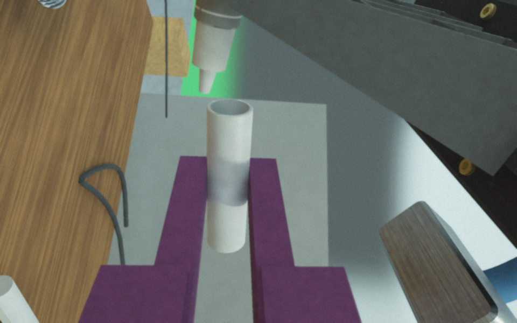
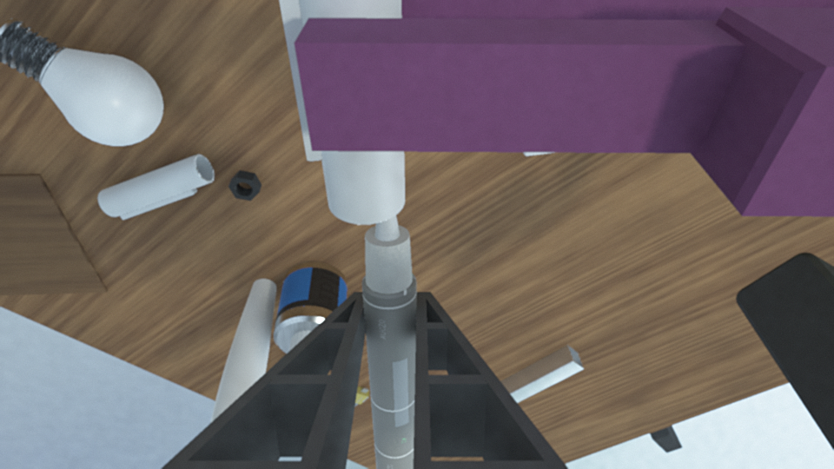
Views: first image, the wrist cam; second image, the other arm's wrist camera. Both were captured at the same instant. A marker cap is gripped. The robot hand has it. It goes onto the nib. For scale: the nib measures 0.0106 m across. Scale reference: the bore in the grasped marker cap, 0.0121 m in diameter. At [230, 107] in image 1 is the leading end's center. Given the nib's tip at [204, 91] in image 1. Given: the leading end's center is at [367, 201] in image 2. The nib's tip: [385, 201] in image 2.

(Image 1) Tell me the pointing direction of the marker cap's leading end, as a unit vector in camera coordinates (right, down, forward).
[0.06, -0.86, -0.50]
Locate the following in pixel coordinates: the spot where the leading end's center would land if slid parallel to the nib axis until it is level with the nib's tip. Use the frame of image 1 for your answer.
[232, 93]
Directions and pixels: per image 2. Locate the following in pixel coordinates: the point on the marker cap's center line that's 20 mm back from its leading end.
[358, 99]
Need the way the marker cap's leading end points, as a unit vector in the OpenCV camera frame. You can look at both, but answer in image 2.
[-0.01, 0.76, 0.65]
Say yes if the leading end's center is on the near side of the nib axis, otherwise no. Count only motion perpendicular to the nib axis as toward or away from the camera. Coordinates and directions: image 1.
No
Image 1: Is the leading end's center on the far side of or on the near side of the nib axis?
Far side
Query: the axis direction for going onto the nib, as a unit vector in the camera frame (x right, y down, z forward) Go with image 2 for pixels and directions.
[0.00, 0.86, 0.51]
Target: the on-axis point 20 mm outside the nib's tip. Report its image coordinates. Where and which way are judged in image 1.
[193, 150]
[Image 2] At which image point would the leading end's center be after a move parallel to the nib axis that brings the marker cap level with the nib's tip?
[368, 222]
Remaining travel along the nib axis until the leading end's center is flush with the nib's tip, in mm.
4.4 mm
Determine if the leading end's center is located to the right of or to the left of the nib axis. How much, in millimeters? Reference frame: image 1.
8.4 mm right
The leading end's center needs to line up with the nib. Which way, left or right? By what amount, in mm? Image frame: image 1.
8.4 mm left
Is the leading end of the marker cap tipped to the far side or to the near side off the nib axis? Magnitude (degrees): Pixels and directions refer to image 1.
0°
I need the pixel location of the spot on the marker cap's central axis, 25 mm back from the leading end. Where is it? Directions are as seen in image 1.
[228, 175]
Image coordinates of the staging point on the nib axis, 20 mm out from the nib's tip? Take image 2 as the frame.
[381, 104]
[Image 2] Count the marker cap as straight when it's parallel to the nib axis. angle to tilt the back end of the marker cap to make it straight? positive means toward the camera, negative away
-10°
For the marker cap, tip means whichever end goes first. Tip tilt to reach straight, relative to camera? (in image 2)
10° toward the camera.
